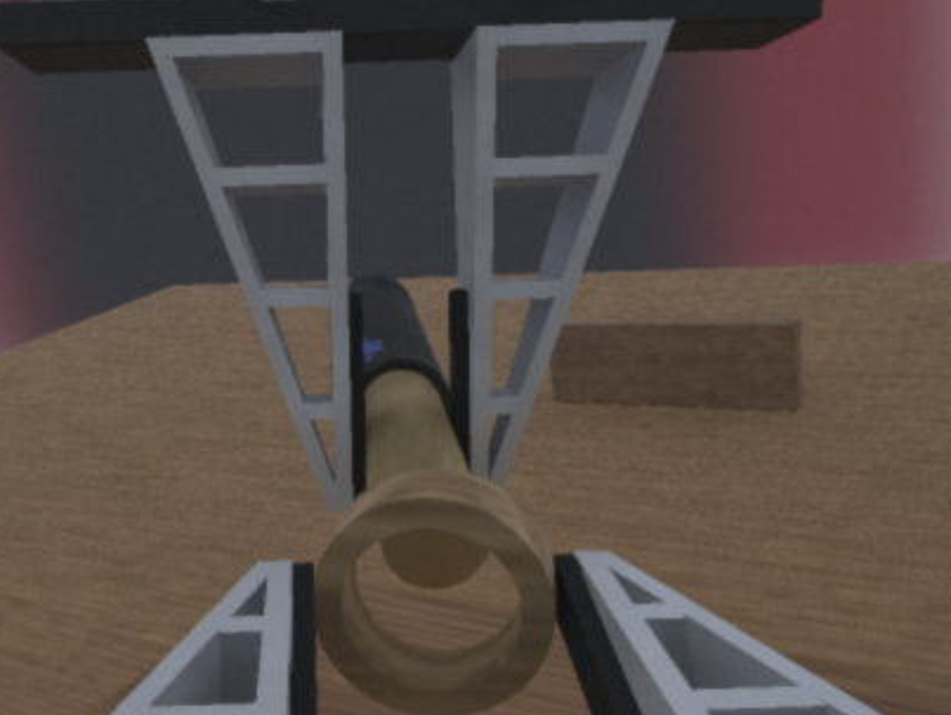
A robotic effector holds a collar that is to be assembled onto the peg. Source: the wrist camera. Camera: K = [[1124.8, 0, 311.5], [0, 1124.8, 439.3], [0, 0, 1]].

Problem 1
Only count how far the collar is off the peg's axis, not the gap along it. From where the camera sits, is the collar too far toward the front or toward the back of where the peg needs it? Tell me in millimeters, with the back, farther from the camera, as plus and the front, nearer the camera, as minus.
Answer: -1.0 mm
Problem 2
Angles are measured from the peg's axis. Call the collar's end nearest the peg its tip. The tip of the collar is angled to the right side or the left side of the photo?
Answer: It is angled to the right side.
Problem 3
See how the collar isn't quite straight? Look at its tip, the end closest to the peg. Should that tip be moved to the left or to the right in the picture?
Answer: Left
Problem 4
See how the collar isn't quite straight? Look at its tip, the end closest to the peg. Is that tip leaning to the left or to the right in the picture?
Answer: Right
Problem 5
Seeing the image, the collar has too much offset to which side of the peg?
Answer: The left
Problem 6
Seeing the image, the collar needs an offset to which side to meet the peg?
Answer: The right
